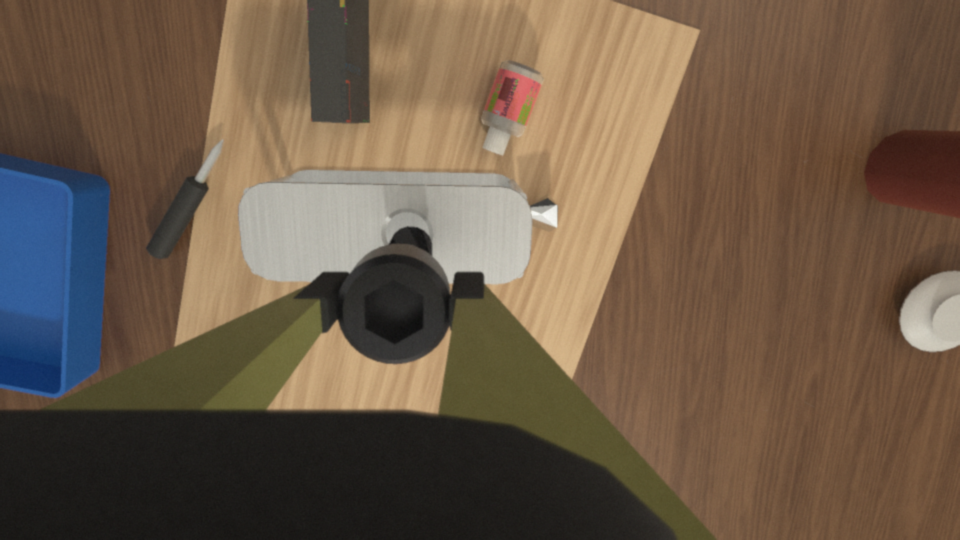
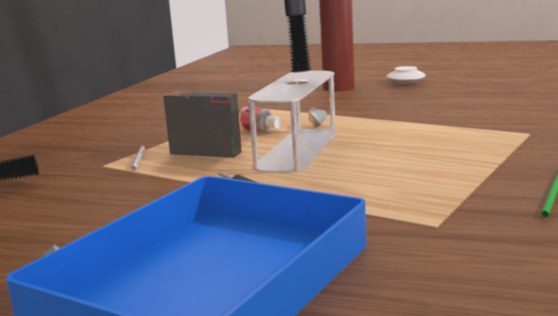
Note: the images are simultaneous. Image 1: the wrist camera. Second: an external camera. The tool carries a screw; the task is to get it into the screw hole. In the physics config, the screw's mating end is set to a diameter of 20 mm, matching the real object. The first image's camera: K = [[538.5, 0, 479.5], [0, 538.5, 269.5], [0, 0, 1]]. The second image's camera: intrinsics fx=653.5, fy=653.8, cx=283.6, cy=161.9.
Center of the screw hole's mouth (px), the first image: x=407, y=234
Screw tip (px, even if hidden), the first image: x=411, y=246
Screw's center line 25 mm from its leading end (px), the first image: x=408, y=256
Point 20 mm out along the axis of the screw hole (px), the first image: x=402, y=243
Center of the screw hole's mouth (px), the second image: x=297, y=82
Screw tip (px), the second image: x=301, y=71
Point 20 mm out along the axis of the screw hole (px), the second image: x=295, y=60
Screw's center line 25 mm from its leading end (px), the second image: x=298, y=44
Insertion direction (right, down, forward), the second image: [0.06, 0.95, 0.30]
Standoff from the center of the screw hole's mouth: 9.7 mm
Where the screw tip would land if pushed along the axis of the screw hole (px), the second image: x=301, y=81
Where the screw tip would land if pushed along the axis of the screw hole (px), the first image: x=413, y=242
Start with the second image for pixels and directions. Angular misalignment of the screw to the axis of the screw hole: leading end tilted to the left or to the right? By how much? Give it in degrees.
3 deg right
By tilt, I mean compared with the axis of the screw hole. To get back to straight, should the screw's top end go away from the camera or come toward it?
Toward
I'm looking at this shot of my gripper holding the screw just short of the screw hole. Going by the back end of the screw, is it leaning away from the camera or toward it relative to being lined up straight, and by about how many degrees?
Away from the camera, 4°
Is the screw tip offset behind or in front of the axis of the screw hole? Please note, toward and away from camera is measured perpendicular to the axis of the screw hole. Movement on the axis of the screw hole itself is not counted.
Behind
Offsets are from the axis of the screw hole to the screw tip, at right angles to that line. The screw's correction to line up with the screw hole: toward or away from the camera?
Toward
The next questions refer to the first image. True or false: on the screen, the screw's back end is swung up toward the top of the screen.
True
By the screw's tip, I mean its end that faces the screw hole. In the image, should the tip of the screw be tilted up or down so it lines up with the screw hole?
up
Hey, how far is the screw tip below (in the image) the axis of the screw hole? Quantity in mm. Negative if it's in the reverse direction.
3.9
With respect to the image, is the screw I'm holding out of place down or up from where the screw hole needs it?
down
